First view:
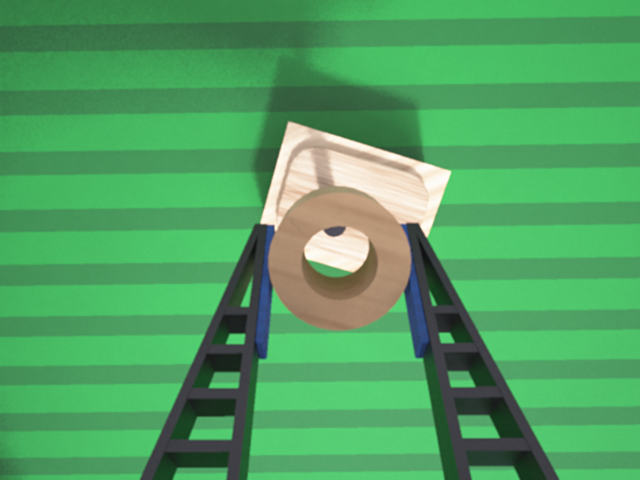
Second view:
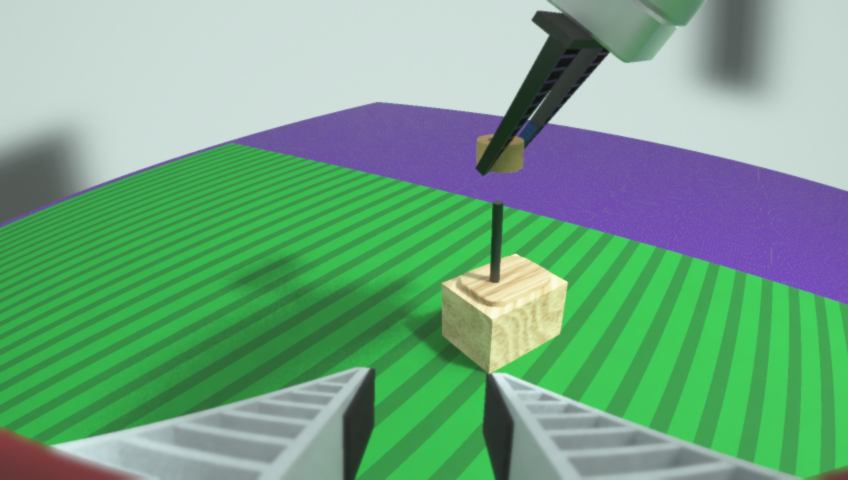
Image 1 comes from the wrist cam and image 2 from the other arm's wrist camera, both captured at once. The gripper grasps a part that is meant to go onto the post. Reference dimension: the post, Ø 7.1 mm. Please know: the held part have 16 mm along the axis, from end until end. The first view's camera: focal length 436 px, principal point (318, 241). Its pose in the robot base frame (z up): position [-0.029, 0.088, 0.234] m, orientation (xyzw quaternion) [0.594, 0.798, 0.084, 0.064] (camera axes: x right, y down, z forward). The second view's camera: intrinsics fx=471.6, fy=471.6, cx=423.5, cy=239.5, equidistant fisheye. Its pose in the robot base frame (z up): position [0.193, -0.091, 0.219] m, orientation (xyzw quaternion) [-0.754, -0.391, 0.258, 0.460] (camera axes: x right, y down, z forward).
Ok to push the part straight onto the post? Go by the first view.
Yes. It's lined up and straight, so slide it straight on.
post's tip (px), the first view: (334, 225)
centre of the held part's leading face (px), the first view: (336, 245)
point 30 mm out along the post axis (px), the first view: (338, 248)
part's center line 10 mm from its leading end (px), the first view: (338, 256)
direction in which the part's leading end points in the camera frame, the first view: [0.00, -0.21, 0.98]
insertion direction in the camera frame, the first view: [0.00, -0.21, 0.98]
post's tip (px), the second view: (498, 202)
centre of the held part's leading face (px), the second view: (499, 165)
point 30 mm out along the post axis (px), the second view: (499, 156)
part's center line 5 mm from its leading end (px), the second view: (500, 157)
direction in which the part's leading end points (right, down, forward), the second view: [0.03, 0.90, 0.44]
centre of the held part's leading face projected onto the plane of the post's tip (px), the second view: (498, 202)
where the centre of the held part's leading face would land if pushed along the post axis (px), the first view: (333, 227)
